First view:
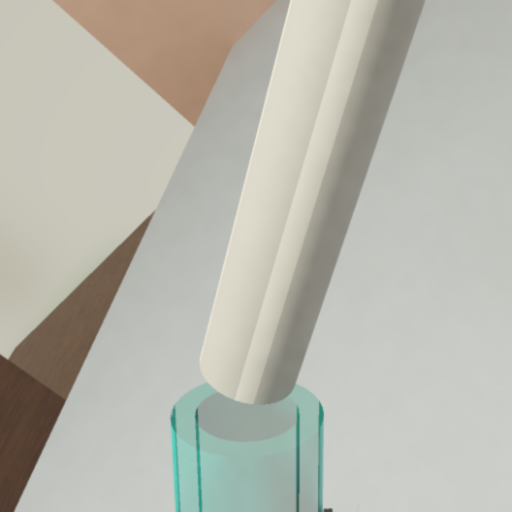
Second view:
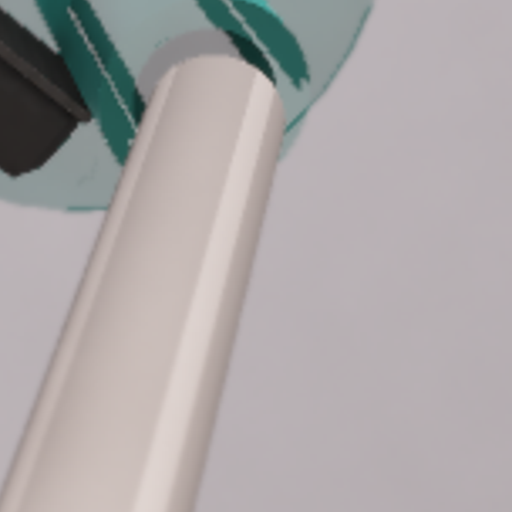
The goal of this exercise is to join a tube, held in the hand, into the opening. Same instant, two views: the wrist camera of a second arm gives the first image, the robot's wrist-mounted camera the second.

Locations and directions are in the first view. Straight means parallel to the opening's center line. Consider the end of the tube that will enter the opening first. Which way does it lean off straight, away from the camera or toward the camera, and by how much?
Away from the camera, 12°
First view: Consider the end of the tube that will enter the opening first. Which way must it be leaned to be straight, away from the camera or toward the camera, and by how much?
Toward the camera, 12°
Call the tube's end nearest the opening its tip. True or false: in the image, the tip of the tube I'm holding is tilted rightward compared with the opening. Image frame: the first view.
False
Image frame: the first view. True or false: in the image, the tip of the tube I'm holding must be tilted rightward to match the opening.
True
